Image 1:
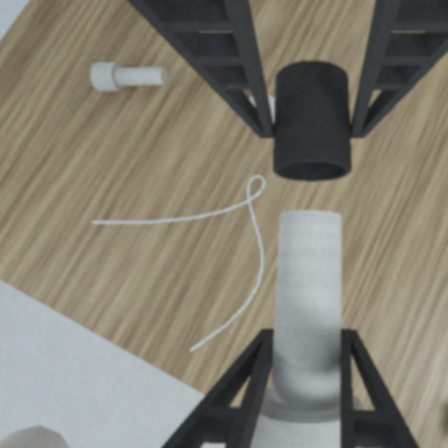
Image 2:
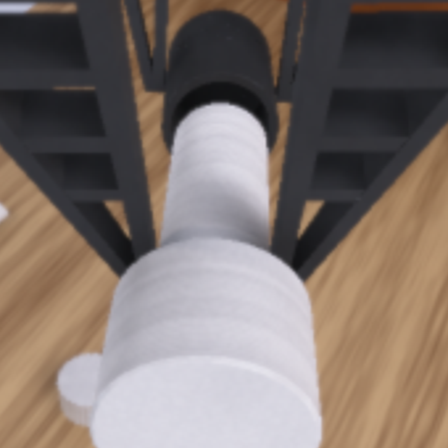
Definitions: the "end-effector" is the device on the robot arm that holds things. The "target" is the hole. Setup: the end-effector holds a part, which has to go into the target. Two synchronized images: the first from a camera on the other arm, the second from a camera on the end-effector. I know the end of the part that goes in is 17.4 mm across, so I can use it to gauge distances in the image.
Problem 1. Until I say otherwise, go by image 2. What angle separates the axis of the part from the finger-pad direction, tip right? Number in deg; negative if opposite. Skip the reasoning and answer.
2
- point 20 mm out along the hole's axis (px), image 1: (312, 238)
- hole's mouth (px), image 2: (220, 129)
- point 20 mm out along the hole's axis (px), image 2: (221, 183)
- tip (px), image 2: (220, 147)
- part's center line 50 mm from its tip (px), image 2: (210, 336)
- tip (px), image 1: (311, 215)
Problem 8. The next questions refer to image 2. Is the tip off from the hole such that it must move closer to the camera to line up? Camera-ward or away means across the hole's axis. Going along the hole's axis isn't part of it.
no
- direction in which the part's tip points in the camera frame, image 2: [0.04, -0.71, 0.70]
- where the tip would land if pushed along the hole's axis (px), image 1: (310, 168)
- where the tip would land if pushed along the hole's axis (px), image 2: (219, 111)
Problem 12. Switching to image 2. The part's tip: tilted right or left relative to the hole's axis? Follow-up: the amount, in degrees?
right, 2 degrees
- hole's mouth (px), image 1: (312, 172)
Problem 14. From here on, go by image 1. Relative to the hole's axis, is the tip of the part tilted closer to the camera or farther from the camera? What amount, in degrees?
0 degrees
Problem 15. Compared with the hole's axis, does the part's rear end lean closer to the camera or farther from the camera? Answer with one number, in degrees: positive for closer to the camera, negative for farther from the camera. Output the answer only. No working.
0
